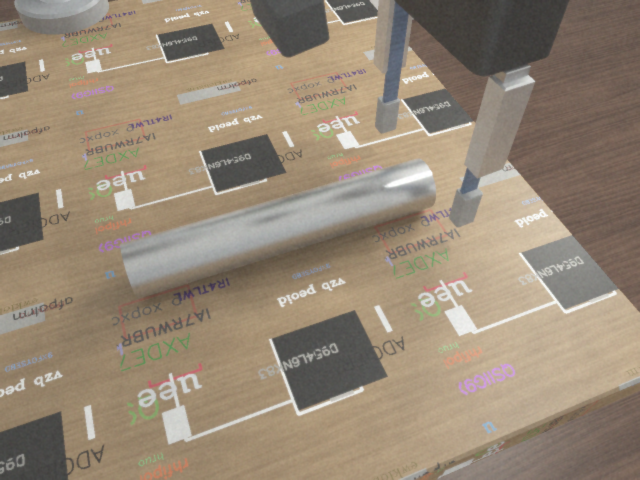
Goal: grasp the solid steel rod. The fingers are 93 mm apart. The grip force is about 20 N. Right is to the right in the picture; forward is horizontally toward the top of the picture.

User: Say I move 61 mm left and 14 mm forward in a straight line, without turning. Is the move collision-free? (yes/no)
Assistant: no
